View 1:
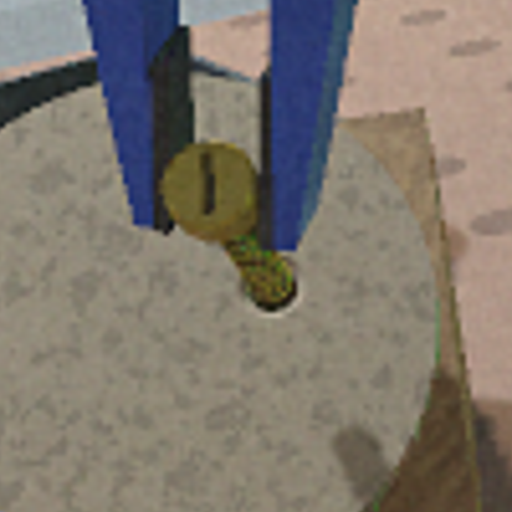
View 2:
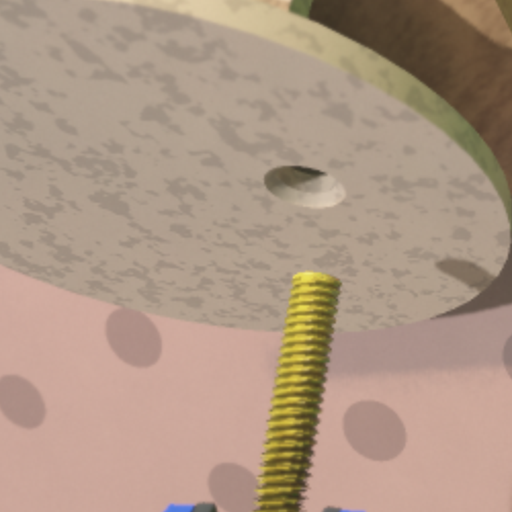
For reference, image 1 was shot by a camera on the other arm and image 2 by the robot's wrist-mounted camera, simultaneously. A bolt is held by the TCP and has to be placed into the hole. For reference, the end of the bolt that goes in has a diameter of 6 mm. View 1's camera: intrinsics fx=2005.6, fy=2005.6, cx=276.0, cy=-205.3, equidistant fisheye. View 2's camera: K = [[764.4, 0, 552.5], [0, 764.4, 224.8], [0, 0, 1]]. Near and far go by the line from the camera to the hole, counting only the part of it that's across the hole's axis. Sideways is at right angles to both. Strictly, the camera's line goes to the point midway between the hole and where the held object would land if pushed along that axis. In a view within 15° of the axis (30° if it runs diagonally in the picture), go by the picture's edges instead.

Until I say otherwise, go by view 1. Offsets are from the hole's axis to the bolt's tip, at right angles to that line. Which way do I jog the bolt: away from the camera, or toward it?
away
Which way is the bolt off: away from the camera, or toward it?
toward
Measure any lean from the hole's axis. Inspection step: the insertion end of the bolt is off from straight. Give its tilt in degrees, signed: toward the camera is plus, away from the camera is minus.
-5°
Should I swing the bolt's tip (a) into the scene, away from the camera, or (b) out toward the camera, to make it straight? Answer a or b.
b
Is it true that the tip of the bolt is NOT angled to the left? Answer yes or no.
yes
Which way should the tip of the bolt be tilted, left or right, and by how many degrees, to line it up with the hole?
Left, 3 degrees
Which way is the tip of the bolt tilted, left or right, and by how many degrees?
Right, 3 degrees
